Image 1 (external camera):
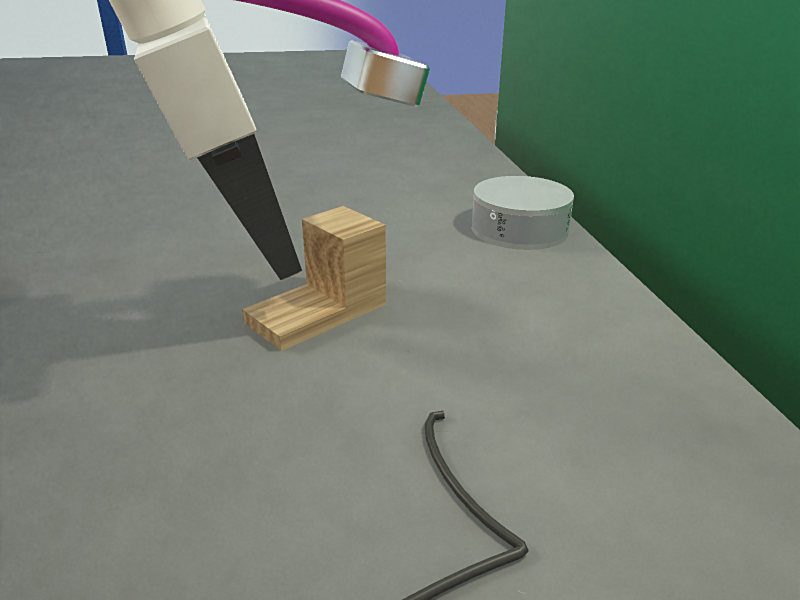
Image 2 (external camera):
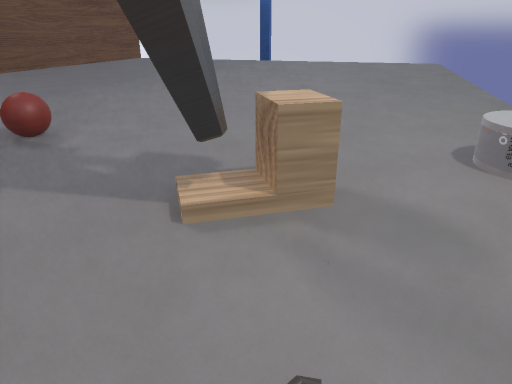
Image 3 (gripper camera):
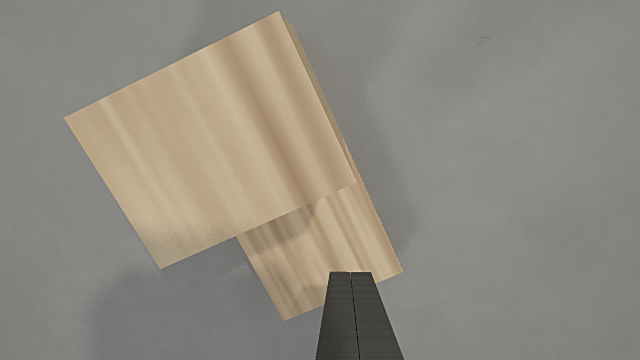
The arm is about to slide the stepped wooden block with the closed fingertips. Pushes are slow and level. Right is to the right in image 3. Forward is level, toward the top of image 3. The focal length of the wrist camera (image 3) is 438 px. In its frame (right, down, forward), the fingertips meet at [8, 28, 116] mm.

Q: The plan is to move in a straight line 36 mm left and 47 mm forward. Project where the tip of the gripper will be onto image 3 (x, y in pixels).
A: [196, 108]

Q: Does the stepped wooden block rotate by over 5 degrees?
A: No
